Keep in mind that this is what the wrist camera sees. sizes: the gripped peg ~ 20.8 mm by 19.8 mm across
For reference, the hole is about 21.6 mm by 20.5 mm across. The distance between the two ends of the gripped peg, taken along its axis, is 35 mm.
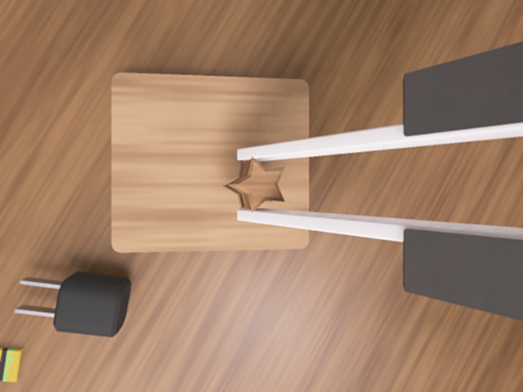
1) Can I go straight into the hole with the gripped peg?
Yes. It's lined up and straight, so guide it straight in.
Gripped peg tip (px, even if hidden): (251, 184)
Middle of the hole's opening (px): (250, 185)
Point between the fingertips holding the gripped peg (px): (249, 184)
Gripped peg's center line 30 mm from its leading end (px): (260, 184)
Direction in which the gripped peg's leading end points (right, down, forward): [-0.12, 0.00, 0.99]
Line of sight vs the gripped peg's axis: 6°
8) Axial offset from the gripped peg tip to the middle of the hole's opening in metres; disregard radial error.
Hard to tell from nearly end-on: probably 0.000 to 0.017 m. A side view would help.
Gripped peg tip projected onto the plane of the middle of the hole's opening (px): (250, 185)
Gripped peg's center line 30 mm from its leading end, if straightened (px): (260, 184)
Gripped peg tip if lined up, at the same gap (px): (251, 185)
